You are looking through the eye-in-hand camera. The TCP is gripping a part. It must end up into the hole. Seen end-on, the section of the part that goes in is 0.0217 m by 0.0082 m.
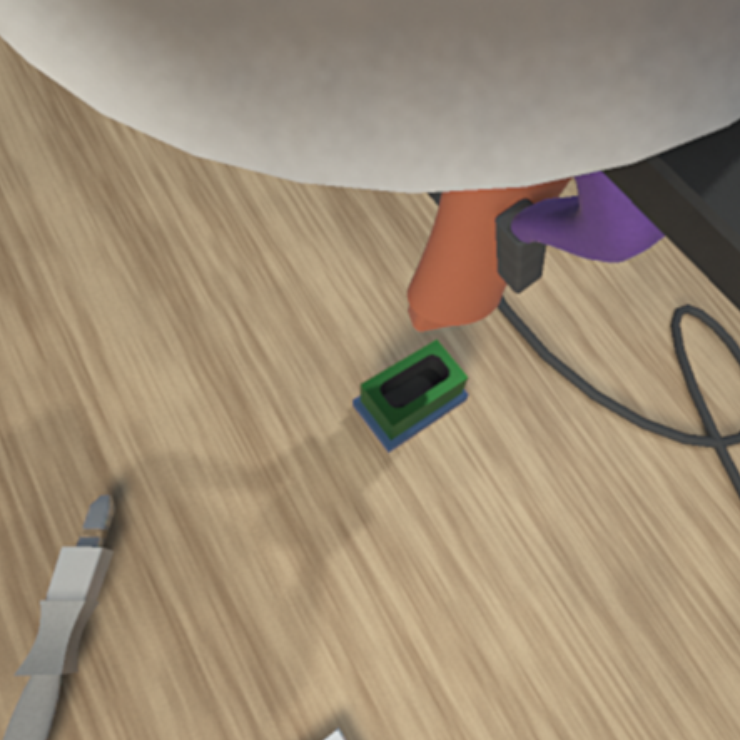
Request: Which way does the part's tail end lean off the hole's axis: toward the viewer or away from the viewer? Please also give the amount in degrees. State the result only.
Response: Toward, 1.0 degrees
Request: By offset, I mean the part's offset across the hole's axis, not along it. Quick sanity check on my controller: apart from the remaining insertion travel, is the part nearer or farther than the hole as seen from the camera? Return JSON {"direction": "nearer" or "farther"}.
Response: {"direction": "farther"}
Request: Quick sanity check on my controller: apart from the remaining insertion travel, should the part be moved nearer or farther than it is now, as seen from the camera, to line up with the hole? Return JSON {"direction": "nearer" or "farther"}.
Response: {"direction": "nearer"}
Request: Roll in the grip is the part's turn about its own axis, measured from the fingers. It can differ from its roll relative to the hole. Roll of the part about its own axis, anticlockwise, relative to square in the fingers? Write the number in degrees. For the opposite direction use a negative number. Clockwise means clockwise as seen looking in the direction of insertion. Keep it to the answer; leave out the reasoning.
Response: -18.0
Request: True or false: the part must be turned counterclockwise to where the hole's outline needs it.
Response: True
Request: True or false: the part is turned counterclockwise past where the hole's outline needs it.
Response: False
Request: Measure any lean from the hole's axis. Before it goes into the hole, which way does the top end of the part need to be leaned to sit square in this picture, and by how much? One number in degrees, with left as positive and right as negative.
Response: 5.4°
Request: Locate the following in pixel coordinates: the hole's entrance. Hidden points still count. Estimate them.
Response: [415, 380]
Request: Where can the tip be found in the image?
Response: [446, 314]
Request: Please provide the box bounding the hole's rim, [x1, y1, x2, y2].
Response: [379, 354, 450, 408]
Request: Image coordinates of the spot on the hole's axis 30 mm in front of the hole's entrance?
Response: [424, 336]
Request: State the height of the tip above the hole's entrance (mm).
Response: 36.8 mm
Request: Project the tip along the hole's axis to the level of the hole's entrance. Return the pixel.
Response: [431, 371]
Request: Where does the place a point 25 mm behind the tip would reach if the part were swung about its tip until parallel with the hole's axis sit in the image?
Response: [459, 259]
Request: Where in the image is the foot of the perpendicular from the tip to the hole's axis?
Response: [427, 324]
